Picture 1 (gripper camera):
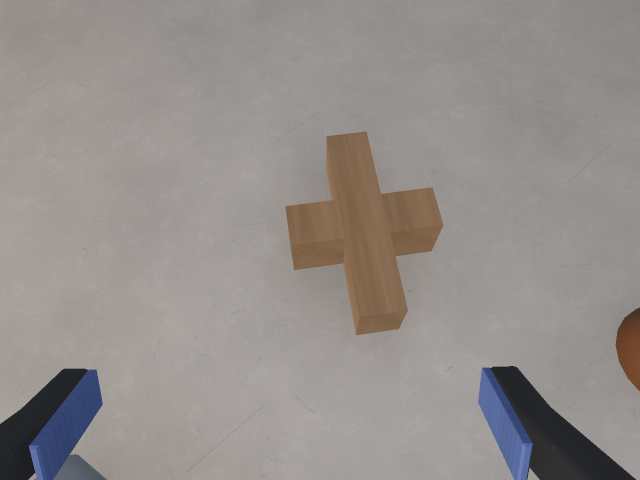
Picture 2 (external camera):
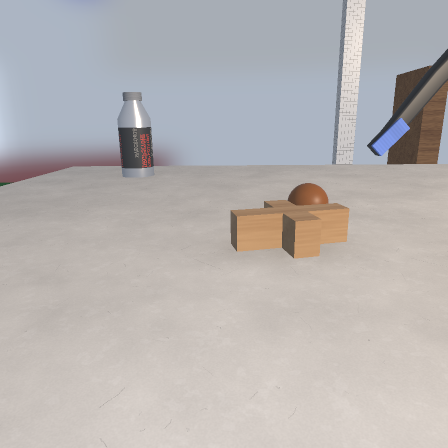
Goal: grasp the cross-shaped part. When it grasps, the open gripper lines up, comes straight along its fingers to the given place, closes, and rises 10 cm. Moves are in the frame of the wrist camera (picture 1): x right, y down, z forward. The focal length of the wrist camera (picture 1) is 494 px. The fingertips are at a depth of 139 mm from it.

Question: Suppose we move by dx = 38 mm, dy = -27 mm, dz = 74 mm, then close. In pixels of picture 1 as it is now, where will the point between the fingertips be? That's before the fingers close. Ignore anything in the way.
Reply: (389, 272)

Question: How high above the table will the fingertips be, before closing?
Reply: 10 mm

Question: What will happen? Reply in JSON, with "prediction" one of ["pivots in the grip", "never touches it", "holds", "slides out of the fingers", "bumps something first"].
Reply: {"prediction": "holds"}

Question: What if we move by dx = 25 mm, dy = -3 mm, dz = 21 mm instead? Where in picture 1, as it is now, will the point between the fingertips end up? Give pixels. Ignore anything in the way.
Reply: (370, 355)

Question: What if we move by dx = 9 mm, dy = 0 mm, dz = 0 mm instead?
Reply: (320, 385)
